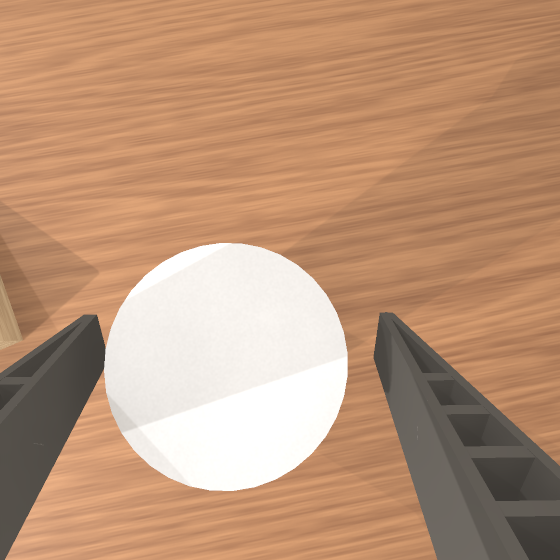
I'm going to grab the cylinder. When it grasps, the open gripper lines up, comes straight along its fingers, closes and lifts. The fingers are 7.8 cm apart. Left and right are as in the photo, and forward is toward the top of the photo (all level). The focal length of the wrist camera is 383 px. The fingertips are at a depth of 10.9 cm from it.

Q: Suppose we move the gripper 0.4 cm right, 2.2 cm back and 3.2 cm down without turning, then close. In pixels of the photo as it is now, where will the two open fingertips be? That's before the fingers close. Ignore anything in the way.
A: [151, 396] and [367, 394]

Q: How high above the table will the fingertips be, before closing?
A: 5.6 cm

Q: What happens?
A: It's held firmly, and lifts cleanly.

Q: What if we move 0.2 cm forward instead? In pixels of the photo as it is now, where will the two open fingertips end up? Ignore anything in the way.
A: [103, 331] and [376, 329]

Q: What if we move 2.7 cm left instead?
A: [6, 337] and [281, 335]

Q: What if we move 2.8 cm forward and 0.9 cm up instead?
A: [94, 233] and [381, 232]

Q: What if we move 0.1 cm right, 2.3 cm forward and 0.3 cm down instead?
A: [116, 259] and [376, 257]

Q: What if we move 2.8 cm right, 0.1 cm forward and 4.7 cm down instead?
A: [223, 331] and [413, 330]

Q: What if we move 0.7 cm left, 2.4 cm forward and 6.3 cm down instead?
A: [152, 280] and [323, 279]

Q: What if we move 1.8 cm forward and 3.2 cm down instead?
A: [144, 287] and [352, 285]
